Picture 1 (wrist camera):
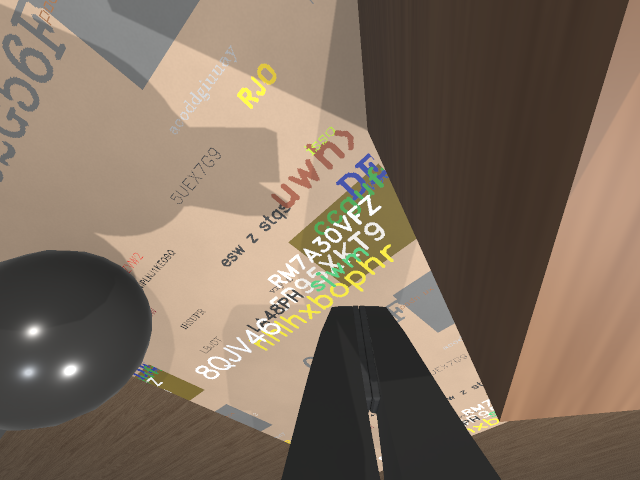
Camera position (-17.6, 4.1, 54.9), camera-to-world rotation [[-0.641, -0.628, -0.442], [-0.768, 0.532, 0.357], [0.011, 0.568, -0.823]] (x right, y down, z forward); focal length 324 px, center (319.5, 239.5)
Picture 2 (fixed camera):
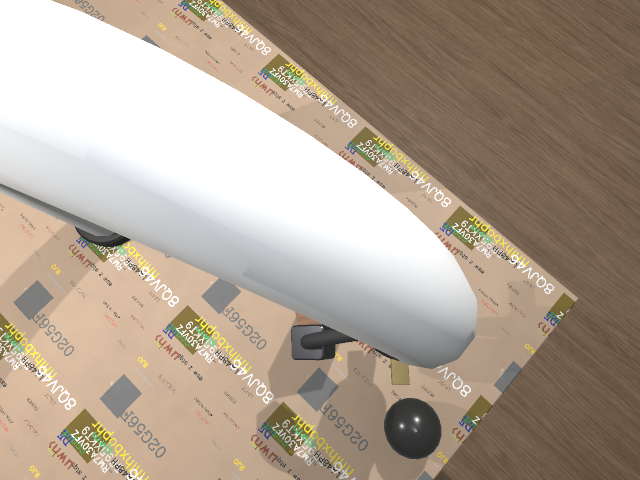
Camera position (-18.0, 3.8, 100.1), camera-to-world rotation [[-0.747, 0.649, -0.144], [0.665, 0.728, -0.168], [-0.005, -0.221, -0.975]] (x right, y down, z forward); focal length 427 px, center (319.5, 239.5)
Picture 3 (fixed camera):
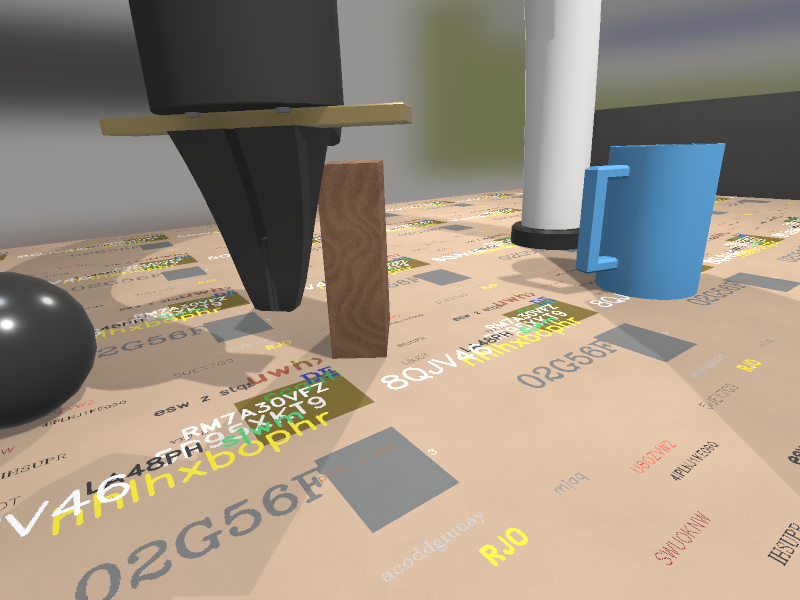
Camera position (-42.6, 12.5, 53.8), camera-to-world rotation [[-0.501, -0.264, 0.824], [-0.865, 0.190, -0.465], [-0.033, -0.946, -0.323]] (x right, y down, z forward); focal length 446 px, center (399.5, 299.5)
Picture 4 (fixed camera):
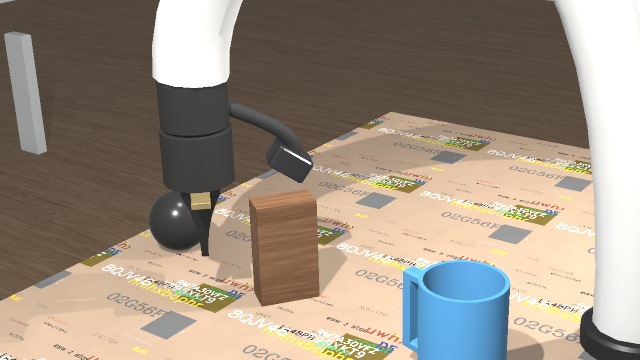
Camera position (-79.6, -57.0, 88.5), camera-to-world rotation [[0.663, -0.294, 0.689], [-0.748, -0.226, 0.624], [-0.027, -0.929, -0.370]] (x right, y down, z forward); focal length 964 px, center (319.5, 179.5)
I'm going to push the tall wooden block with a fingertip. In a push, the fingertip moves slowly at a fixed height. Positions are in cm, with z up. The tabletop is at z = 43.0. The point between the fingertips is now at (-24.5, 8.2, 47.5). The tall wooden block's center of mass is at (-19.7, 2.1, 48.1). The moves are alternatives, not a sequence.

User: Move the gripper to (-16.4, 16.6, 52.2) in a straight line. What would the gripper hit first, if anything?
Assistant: Nothing

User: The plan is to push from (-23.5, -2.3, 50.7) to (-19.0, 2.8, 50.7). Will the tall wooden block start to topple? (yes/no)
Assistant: yes
